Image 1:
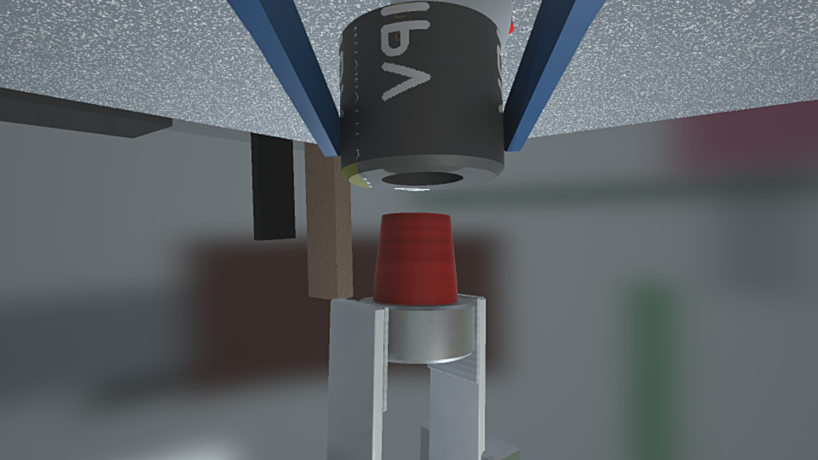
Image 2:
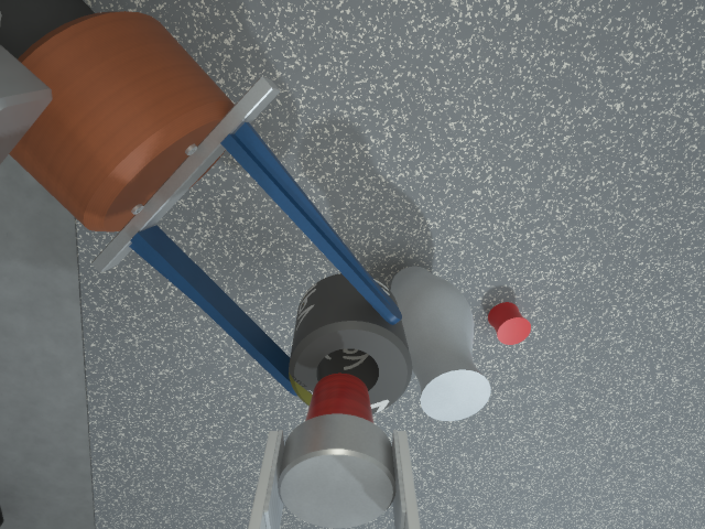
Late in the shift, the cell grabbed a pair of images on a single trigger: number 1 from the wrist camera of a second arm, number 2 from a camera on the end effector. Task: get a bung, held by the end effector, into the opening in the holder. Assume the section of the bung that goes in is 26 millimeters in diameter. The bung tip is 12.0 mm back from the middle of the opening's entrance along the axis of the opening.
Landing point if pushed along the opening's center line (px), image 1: [415, 178]
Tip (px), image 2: [340, 394]
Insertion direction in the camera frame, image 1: [-0.02, -1.00, 0.04]

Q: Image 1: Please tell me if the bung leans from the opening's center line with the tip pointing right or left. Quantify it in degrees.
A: Right, 2°

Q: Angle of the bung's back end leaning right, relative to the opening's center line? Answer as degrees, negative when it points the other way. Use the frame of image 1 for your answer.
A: -2
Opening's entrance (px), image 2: [347, 373]
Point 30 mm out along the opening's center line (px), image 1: [424, 272]
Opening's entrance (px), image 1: [422, 179]

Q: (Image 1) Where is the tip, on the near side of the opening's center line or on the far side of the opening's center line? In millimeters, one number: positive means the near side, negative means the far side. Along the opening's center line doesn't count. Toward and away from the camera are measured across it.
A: 2.0

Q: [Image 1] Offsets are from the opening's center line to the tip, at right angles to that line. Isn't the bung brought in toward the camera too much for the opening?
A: Yes
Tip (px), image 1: [416, 216]

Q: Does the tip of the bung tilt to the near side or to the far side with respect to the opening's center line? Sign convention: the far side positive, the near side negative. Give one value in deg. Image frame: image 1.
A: 1

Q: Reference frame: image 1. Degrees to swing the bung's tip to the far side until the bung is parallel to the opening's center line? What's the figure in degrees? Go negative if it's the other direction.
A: -1
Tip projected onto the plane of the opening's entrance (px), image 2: [340, 374]
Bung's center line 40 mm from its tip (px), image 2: [336, 488]
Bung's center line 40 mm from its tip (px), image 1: [415, 344]
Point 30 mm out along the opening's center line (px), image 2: [349, 430]

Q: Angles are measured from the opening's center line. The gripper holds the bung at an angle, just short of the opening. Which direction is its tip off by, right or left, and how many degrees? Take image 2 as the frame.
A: Right, 2 degrees

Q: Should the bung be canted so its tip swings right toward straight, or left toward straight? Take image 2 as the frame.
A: Left
